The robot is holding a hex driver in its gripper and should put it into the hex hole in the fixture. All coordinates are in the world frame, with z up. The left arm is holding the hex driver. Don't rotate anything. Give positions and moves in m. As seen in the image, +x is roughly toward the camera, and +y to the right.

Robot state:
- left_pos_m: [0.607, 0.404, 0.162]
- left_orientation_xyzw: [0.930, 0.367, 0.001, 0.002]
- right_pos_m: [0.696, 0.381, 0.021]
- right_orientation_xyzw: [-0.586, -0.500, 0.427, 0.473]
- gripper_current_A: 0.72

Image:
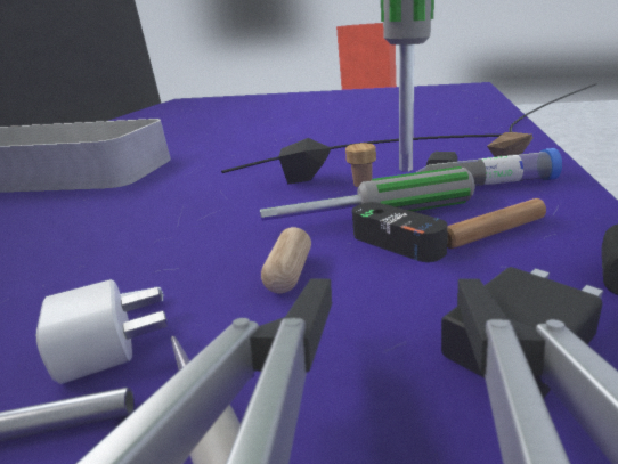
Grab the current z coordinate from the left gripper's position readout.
0.162 m
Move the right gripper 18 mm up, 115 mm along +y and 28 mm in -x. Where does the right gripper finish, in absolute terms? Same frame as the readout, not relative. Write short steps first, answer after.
Now at [0.696, 0.381, 0.021]
Move by [-0.028, 0.115, 0.018]
x: 0.696 - 0.028 = 0.668
y: 0.381 + 0.115 = 0.496
z: 0.021 + 0.018 = 0.039
Final answer: [0.668, 0.496, 0.039]
